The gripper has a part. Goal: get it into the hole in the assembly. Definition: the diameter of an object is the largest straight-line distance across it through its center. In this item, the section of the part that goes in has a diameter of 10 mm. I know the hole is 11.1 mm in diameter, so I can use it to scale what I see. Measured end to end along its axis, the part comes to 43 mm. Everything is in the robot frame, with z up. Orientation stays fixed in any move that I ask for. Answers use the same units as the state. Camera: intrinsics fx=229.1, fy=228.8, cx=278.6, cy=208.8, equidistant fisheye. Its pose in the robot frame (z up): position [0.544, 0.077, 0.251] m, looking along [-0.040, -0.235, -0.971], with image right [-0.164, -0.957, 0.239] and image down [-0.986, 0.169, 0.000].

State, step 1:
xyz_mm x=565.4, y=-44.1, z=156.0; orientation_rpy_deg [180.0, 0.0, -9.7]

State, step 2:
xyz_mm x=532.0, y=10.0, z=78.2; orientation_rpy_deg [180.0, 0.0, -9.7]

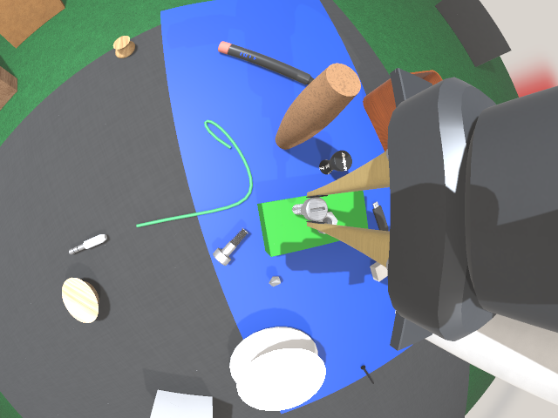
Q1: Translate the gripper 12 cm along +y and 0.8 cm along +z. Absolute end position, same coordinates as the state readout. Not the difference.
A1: x=532.0, y=130.0, z=86.2
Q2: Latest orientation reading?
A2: [180.0, 0.0, -9.7]
